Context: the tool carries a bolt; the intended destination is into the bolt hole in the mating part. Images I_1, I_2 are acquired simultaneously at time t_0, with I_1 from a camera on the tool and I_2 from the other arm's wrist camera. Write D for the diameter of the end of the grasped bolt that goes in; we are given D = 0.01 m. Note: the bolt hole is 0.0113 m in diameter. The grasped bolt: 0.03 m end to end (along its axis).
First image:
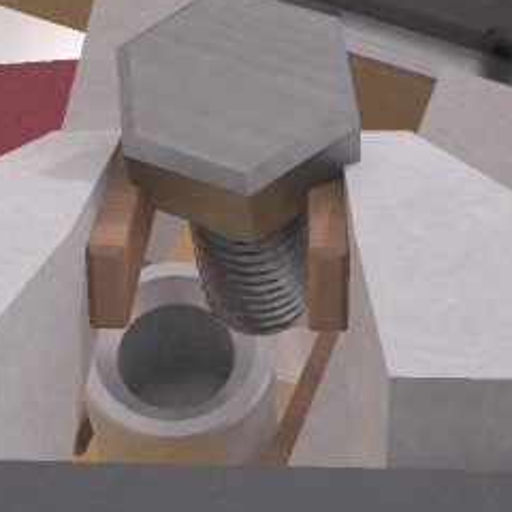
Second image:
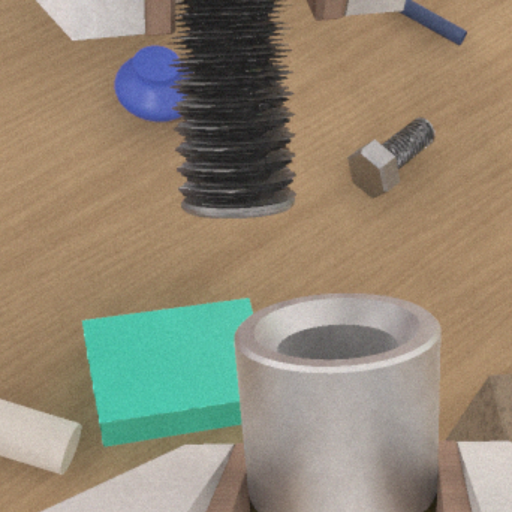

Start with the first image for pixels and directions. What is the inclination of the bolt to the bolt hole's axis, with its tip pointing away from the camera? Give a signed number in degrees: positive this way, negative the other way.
2

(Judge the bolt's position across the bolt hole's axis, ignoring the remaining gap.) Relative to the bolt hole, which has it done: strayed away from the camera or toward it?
toward

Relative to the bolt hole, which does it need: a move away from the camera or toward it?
away

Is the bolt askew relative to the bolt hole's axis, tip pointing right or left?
Right

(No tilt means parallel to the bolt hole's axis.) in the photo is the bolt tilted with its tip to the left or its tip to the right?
right
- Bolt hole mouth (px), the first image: x=174, y=345
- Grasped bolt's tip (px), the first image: x=259, y=287
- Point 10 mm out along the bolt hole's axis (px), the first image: x=166, y=291
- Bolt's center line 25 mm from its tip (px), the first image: x=238, y=116
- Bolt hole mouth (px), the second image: x=336, y=326
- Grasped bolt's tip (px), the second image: x=238, y=207
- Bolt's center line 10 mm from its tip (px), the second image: x=231, y=79
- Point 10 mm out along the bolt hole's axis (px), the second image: x=332, y=218
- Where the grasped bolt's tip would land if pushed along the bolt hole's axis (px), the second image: x=249, y=339
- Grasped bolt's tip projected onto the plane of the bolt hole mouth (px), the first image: x=261, y=351

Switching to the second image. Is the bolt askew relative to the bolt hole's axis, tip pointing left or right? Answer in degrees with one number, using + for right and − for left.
-2

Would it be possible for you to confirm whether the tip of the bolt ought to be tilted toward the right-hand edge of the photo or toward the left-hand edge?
It ought to be tilted toward the right-hand edge.
